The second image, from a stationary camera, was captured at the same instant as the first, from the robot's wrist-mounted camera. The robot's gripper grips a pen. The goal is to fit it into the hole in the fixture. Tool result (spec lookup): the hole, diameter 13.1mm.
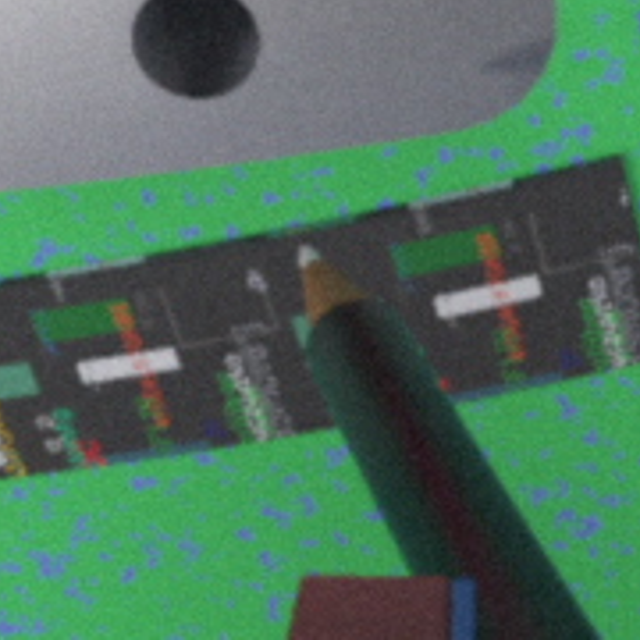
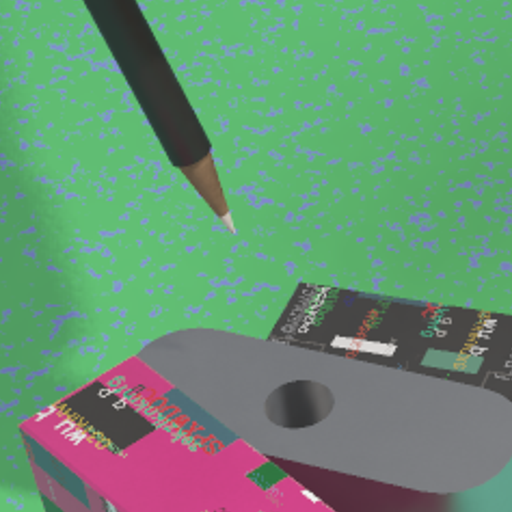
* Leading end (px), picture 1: (304, 249)
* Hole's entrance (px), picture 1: (195, 41)
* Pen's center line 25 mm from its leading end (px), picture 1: (382, 393)
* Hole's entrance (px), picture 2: (299, 404)
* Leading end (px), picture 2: (233, 232)
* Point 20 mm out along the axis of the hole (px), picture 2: (282, 321)
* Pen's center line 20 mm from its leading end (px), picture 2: (184, 141)
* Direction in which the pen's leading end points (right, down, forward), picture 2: [0.33, 0.67, 0.66]
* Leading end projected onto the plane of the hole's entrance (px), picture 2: (261, 367)
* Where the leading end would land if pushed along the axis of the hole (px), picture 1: (319, 87)
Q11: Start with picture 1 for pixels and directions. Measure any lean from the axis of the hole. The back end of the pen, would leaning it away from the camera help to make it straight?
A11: Yes
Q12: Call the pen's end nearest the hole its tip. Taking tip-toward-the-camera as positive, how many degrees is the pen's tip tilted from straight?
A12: -7.6 degrees
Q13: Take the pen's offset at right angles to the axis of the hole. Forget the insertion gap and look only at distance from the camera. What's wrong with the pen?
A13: Too far from the camera.
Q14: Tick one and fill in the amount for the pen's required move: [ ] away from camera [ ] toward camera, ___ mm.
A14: Toward camera, 2.7 mm
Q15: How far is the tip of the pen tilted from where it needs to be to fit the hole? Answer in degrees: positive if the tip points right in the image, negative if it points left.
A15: -14.2°
